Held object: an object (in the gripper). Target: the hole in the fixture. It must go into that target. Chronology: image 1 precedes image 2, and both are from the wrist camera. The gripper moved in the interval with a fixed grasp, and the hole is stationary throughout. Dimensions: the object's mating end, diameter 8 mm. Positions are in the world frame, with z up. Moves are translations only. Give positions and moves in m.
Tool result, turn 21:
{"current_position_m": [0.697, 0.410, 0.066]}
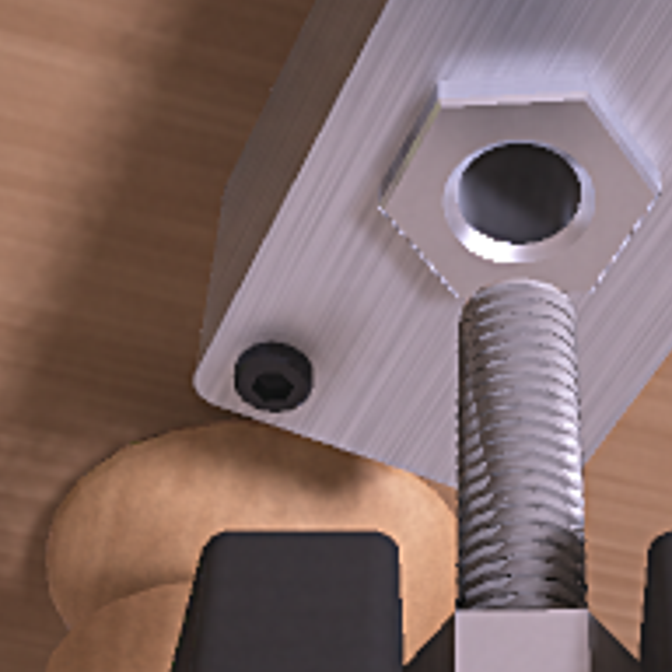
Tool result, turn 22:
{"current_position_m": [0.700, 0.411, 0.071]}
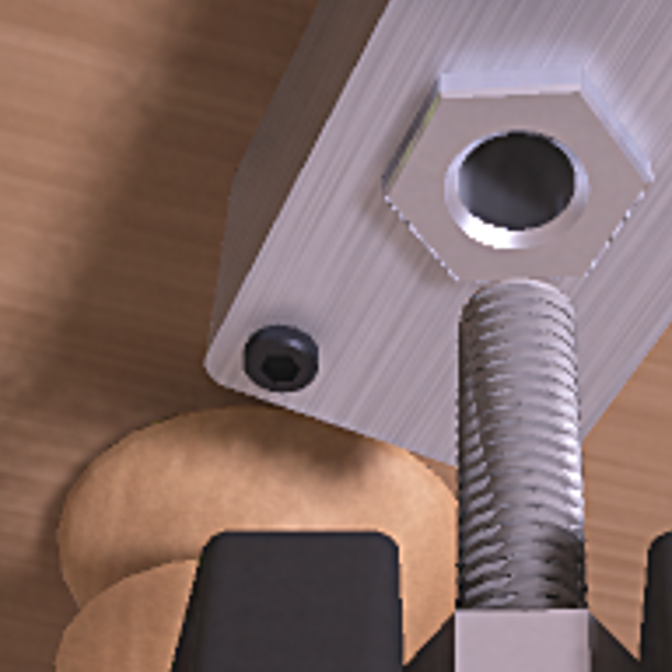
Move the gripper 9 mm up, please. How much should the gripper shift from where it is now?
[0.000, 0.000, 0.009]
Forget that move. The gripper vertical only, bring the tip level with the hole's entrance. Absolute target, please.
[0.700, 0.411, 0.052]
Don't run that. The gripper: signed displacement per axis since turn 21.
[0.003, 0.001, 0.005]
